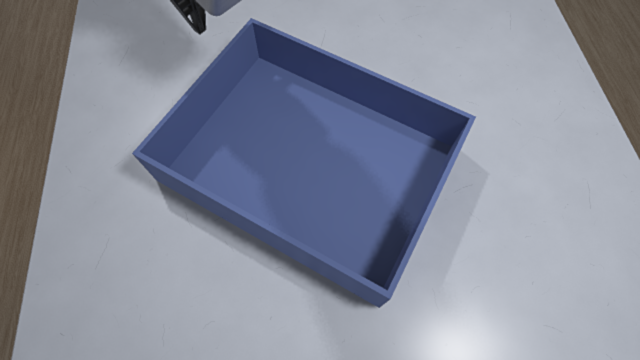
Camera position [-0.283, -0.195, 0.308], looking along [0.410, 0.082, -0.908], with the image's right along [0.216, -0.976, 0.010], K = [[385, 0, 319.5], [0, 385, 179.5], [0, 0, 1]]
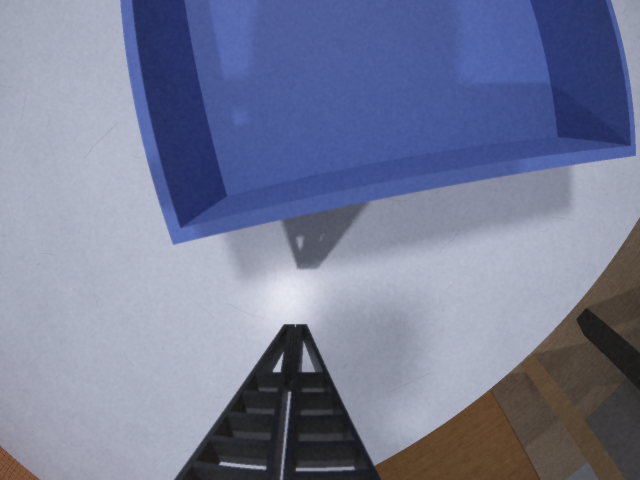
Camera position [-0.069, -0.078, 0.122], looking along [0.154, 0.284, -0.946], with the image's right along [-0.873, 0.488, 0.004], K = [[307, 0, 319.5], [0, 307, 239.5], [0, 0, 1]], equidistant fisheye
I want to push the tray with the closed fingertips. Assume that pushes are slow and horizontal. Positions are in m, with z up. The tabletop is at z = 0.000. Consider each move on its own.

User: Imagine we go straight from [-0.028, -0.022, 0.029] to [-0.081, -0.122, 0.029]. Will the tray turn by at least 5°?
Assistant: Yes.

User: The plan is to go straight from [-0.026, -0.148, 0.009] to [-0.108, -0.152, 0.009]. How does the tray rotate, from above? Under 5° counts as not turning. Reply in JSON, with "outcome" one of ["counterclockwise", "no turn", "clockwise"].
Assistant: {"outcome": "no turn"}

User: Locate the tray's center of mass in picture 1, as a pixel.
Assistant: [309, 155]

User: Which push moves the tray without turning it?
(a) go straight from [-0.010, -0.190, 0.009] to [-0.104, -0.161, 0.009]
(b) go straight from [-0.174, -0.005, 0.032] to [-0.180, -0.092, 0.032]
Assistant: (a)

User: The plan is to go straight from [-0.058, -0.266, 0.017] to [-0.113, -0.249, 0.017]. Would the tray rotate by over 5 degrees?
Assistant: Yes.
